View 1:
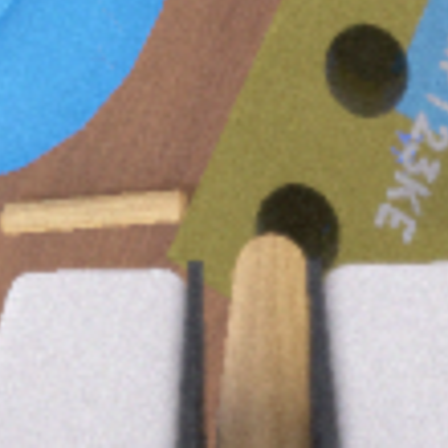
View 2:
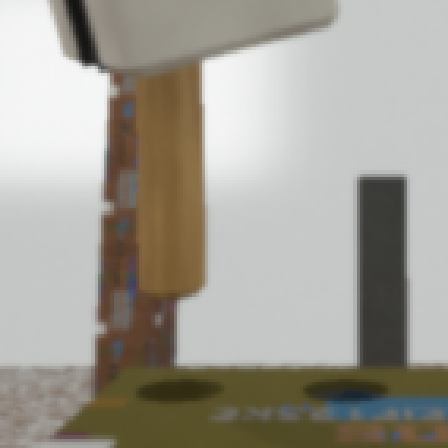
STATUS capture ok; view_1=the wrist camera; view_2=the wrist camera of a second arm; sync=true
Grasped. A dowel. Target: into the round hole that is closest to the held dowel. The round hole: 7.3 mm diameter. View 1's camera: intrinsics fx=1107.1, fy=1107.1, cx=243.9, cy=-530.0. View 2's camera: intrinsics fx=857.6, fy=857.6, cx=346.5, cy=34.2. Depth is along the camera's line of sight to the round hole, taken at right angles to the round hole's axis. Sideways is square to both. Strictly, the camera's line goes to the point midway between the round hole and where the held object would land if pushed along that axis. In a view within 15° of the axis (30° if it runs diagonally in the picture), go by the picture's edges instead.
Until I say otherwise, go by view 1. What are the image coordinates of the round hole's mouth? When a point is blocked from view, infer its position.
(297, 233)

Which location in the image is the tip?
(271, 273)

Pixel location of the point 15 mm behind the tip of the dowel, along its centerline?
(267, 380)

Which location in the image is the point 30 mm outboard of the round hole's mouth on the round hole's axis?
(241, 404)

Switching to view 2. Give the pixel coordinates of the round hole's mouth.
(179, 390)

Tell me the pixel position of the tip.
(173, 292)

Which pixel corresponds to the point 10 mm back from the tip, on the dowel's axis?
(171, 175)

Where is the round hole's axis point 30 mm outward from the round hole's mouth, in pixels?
(189, 33)

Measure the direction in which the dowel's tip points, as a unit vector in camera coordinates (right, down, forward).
[0.02, 1.00, -0.02]

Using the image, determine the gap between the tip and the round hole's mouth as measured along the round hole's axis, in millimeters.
8 mm

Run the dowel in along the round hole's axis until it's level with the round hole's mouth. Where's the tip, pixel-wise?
(170, 387)

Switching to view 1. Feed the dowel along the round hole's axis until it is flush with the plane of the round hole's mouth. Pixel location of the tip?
(283, 239)

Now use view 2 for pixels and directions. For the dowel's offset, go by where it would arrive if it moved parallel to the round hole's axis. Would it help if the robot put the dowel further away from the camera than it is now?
No

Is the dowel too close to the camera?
No.

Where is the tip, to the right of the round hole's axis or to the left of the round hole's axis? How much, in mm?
Left, 1 mm

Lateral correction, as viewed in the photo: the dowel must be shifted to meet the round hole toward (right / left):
Right

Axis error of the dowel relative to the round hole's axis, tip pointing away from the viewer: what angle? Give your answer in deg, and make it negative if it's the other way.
7

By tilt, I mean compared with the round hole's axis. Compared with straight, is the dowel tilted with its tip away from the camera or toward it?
It's tilted with its tip away from the camera.

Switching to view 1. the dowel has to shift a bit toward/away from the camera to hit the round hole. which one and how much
toward, 1 mm

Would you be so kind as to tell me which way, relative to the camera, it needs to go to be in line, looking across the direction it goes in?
Toward the camera
